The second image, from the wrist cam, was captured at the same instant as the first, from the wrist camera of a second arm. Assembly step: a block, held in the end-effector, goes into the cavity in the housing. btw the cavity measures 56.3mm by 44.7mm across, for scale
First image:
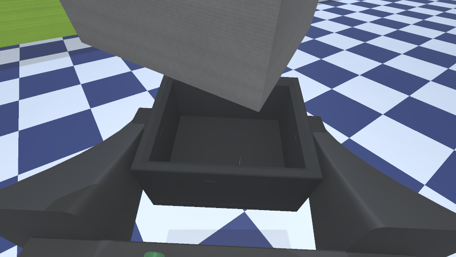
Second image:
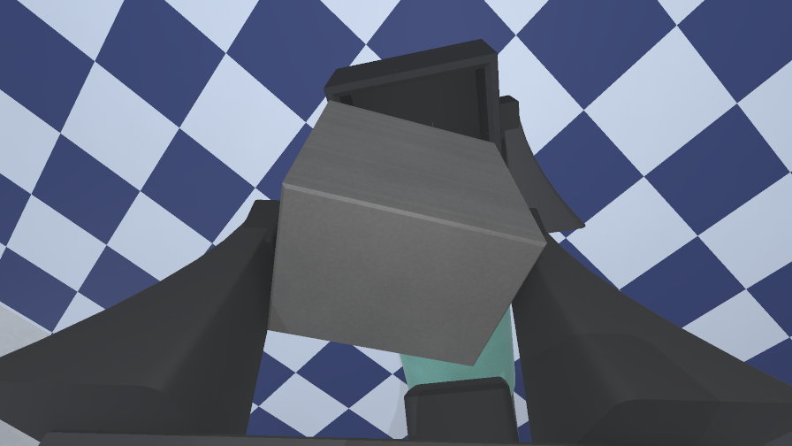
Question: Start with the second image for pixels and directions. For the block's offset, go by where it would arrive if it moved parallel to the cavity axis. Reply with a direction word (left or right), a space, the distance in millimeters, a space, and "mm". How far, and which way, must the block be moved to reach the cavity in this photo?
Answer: right 8.7 mm

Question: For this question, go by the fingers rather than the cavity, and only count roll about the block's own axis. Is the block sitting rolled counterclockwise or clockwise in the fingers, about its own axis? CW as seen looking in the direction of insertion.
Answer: Clockwise

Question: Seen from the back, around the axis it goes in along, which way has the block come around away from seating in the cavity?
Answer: Clockwise

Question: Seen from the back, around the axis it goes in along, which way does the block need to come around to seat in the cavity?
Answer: Counterclockwise

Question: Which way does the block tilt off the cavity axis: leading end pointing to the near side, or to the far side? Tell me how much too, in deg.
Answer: 0°

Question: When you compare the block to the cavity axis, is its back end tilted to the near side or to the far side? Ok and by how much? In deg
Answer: 0°

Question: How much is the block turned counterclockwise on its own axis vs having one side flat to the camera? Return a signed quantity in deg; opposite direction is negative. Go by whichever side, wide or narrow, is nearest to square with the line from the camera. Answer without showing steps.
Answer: -13
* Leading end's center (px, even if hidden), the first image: (203, 36)
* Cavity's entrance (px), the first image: (229, 114)
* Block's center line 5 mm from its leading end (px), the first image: (202, 19)
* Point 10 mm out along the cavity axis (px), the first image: (230, 96)
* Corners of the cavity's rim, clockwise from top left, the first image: (172, 77), (290, 82), (307, 165), (146, 158)
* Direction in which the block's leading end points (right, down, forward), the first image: [-0.03, 0.63, 0.78]
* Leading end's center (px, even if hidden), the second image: (397, 179)
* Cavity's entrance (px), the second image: (419, 139)
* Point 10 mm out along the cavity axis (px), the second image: (420, 149)
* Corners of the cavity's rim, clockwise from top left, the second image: (338, 98), (485, 68), (492, 176), (365, 197)
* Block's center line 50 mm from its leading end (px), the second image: (394, 280)
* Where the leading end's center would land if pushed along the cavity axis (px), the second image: (398, 142)
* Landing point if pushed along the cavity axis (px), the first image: (208, 112)

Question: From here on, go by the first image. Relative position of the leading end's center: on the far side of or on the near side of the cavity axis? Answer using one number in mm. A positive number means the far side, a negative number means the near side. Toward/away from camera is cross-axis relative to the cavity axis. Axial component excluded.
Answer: +1.1

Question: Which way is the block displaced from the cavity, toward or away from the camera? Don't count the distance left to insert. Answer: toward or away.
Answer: away

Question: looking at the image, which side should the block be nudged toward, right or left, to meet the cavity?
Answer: right

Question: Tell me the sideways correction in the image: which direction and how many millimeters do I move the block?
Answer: Right, 8.7 mm
